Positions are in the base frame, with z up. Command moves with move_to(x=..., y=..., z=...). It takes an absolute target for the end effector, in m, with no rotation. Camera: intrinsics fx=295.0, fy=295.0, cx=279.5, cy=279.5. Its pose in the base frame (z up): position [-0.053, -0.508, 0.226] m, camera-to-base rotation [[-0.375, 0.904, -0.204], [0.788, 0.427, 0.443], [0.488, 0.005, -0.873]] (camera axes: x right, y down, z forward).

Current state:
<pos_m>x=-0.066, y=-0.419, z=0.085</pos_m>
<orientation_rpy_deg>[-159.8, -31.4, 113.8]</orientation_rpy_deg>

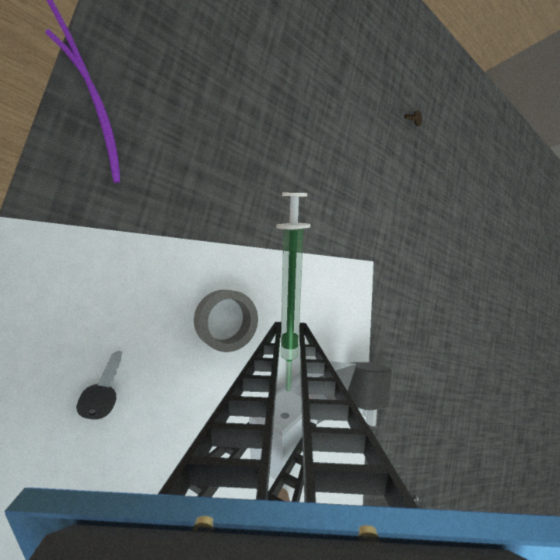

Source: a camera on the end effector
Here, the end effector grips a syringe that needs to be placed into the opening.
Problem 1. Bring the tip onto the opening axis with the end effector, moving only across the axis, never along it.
move_to(x=-0.065, y=-0.421, z=0.085)
